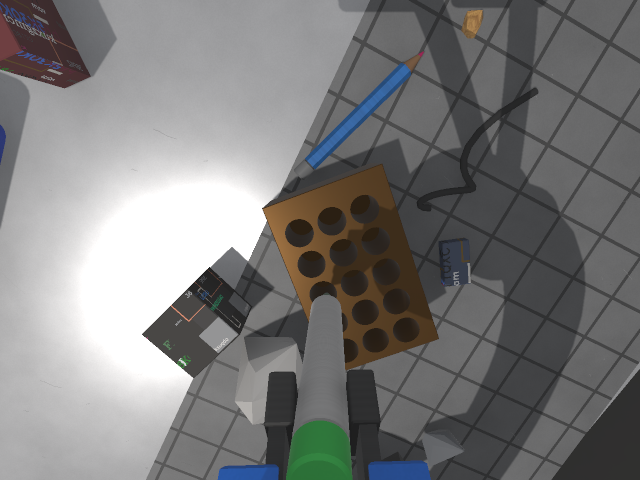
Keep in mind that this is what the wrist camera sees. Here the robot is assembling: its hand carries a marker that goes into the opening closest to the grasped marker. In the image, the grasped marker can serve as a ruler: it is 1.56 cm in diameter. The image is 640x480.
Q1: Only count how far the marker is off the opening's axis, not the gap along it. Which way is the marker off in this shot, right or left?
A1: It's off to the right.
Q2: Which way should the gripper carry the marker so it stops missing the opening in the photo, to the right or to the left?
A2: It should carry it to the left.
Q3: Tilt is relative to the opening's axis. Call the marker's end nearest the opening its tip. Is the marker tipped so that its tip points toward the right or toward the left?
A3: Its tip points toward the right.
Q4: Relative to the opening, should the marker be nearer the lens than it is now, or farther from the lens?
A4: Farther
